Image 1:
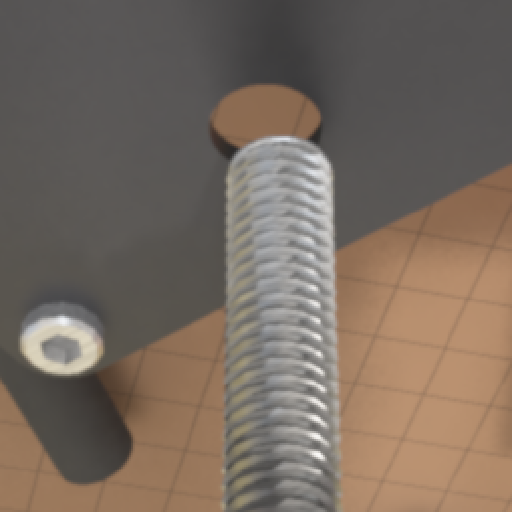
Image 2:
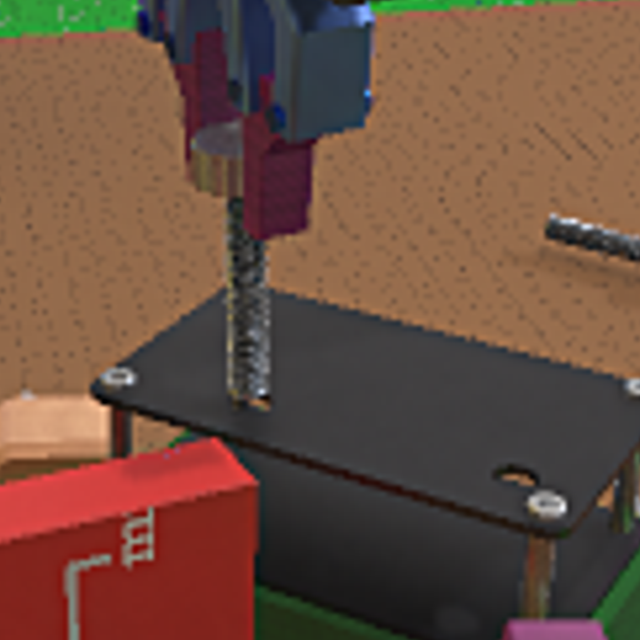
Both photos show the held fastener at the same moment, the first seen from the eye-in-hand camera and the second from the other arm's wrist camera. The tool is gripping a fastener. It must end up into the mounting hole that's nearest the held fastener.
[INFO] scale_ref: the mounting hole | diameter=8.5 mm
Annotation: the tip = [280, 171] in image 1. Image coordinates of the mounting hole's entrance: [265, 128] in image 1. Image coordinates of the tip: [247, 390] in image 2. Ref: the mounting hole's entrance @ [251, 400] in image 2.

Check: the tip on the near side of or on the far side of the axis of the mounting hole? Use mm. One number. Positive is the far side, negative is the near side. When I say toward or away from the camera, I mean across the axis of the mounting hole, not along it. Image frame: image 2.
-2
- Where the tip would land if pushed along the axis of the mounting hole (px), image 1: [279, 143]
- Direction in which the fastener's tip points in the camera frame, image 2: [0.06, 0.84, 0.54]
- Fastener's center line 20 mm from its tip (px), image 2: [246, 298]
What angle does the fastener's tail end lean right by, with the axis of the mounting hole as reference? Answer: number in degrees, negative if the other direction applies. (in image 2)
-2
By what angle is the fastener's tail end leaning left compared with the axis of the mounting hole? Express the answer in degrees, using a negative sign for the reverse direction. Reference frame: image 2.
2
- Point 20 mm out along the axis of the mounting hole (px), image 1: [266, 320]
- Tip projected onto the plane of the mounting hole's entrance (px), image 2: [247, 404]
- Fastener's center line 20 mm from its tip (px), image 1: [281, 375]
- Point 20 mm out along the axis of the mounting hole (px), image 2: [253, 309]
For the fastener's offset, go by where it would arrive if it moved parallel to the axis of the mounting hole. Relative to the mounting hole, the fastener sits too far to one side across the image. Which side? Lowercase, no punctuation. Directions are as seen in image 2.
left
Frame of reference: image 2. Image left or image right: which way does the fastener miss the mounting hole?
Image left
